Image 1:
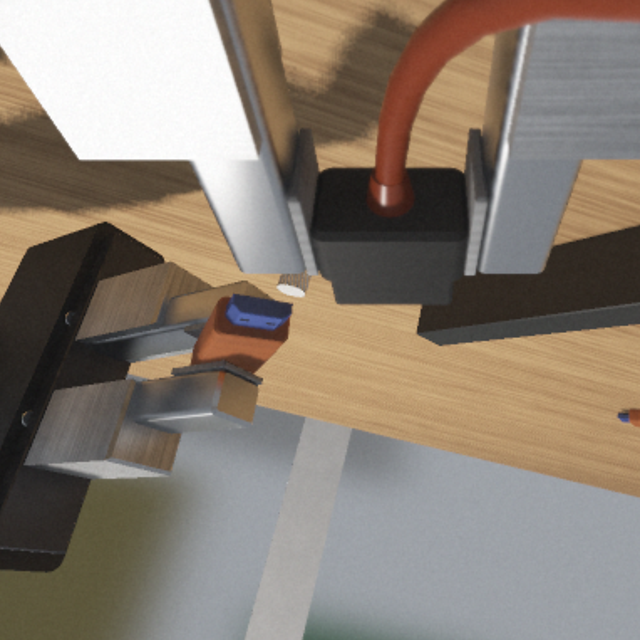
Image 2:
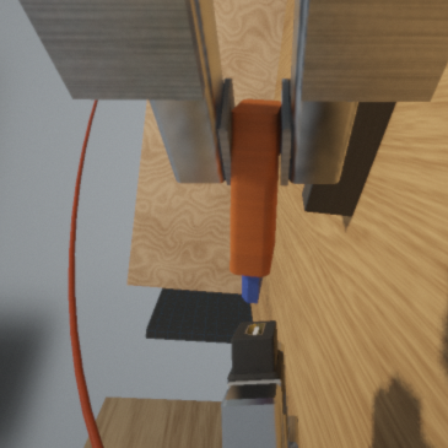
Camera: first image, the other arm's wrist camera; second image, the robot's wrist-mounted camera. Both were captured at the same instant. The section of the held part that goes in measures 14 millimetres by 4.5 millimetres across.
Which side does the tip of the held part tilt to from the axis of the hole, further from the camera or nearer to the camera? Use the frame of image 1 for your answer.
nearer
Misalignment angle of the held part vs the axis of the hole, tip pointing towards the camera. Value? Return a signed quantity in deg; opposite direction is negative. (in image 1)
16
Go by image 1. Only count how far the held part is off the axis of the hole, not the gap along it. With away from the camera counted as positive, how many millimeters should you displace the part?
-12 mm
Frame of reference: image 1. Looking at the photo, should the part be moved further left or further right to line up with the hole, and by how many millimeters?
Further right, 29 mm
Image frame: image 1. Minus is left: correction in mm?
29 mm
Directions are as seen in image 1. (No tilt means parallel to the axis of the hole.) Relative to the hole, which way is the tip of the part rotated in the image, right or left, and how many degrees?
Right, 24 degrees
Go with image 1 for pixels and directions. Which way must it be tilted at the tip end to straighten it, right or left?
left
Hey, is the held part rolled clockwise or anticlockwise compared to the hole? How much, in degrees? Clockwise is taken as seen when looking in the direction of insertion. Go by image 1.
clockwise, 3°
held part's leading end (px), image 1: [263, 307]
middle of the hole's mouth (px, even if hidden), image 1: [394, 276]
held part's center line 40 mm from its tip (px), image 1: [228, 353]
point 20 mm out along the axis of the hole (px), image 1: [396, 323]
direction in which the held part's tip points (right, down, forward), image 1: [0.47, -0.41, -0.78]
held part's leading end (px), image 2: [252, 286]
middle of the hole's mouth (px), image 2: [255, 328]
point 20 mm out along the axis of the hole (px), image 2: [252, 267]
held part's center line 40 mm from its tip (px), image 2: [257, 143]
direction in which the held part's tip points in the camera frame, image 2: [-0.04, 0.95, 0.30]
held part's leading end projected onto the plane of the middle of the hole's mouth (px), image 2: [256, 358]
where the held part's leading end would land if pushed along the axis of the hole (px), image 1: [243, 263]
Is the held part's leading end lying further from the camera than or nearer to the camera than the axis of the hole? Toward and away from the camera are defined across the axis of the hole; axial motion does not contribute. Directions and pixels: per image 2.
nearer
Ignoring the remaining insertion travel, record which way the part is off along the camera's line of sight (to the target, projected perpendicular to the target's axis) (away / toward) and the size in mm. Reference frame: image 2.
Toward, 31 mm
